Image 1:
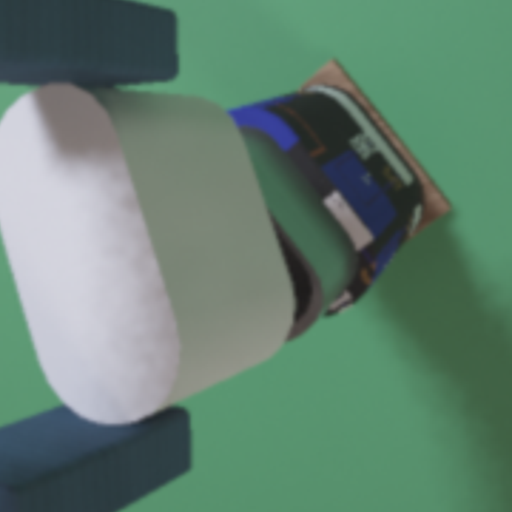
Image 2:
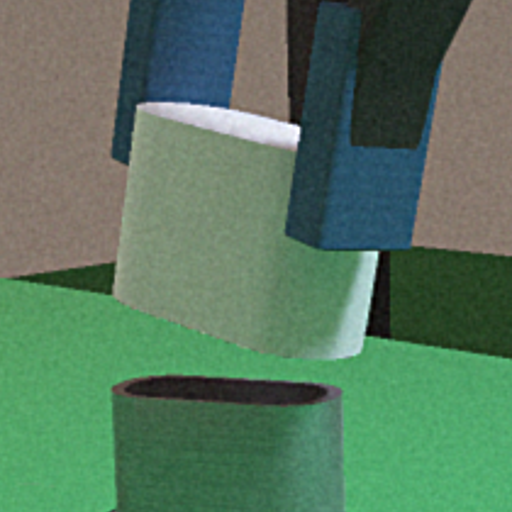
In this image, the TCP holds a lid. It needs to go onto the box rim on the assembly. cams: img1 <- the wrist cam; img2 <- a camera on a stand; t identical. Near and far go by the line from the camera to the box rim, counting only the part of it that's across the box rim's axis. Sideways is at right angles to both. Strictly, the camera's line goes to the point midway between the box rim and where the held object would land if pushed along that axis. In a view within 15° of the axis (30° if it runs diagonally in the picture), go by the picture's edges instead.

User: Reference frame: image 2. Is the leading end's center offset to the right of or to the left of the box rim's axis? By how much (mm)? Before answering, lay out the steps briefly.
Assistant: Leading end at (235, 321), box rim at (225, 389)
Gap along the axis ≈ 13.4 mm
Pushed straight on, it lands at (237, 396)
Its miss has a component of 11.5 px to the right
Scale that way ≈ 5.62 px/mm
Offset = 11.5 / 5.62 = 2.0 mm
=> Right, 2.0 mm
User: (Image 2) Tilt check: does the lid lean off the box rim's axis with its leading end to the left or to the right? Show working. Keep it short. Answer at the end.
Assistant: Leading end at (235, 321)
30 mm back along its center line: (260, 152)
If it were straight, that would be at (230, 149)
The difference has a component of 29.8 px to the right
At about 5.85 px/mm, that's 29.8 / 5.85 = 5.1 mm
Its tail end leans asin(5.1 / 30) = 10° that way, so its leading end points to the left
=> Left
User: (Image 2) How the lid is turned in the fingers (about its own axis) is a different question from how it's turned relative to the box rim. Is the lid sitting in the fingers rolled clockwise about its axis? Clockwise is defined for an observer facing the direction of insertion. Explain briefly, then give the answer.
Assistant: Across its leading end, its midline runs from (133, 286) to (346, 359)
Square in the fingers, that would run from (166, 284) to (312, 362)
So it's rolled about 19° anticlockwise
=> No
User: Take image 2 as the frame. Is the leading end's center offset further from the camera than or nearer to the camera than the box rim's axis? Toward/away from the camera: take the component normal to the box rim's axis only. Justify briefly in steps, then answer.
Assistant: Image 2: leading end at (235, 321), box rim at (225, 389)
Image 1: leading end at (205, 232), box rim at (233, 244)
Let g be the gap along the axis, d the offset away from image 2's camera, and s the offset to the right in image 2
s ≈ 2.1 mm
In image 2 it looks 12.0 mm out along the axis: 0.98 g + 0.22 d = 12.0
In image 1 it looks 2.9 mm out along the axis: 0.47 g + 0.78 d + 0.41 s = 2.9
Solving: g = 13.5 mm, d = -5.5 mm
=> Nearer
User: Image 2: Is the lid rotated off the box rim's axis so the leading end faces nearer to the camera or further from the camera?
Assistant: Further
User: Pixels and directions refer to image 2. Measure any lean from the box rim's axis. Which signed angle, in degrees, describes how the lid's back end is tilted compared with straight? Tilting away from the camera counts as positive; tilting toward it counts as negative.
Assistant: -4°
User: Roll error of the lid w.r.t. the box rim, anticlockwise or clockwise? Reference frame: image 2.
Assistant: Clockwise
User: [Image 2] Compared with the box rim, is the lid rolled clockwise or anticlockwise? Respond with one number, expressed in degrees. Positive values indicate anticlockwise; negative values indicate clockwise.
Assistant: -16
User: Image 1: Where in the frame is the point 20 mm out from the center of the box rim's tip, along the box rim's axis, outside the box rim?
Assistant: (186, 274)
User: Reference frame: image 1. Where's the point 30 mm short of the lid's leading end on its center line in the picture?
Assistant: (93, 251)
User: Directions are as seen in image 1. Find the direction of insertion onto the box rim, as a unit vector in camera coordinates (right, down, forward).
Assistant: [0.46, -0.18, 0.87]
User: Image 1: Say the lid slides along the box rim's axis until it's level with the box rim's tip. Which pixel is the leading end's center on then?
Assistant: (235, 215)
